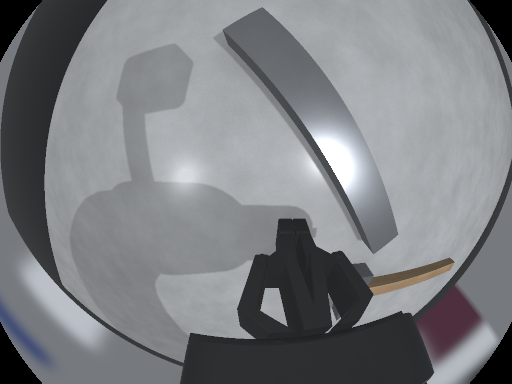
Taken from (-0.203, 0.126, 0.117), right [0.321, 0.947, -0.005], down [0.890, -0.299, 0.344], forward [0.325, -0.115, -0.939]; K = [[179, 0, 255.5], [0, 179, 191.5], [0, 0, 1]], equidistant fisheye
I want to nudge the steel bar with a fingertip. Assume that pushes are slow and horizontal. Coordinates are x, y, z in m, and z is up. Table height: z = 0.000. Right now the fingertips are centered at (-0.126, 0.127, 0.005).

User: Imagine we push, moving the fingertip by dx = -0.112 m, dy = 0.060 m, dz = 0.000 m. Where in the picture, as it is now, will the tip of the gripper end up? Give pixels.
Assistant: (327, 57)

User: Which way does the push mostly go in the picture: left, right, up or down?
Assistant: up

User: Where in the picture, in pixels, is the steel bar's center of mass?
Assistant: (336, 143)

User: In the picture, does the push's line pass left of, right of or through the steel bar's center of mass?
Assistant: Left of it

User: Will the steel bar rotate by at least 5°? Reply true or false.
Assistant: true
